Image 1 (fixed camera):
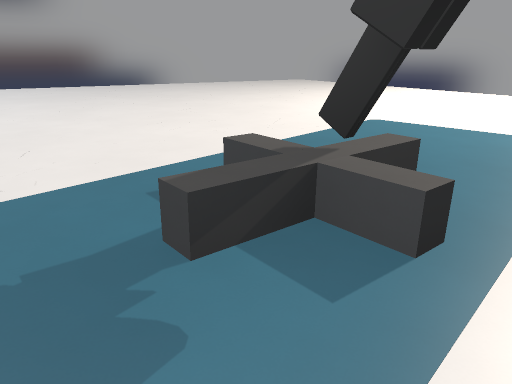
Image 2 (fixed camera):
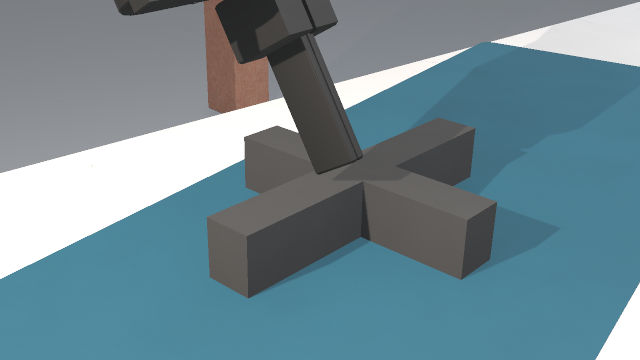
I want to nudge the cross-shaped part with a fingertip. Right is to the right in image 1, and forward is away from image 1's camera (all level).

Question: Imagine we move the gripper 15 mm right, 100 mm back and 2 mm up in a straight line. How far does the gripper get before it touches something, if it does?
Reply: All the way
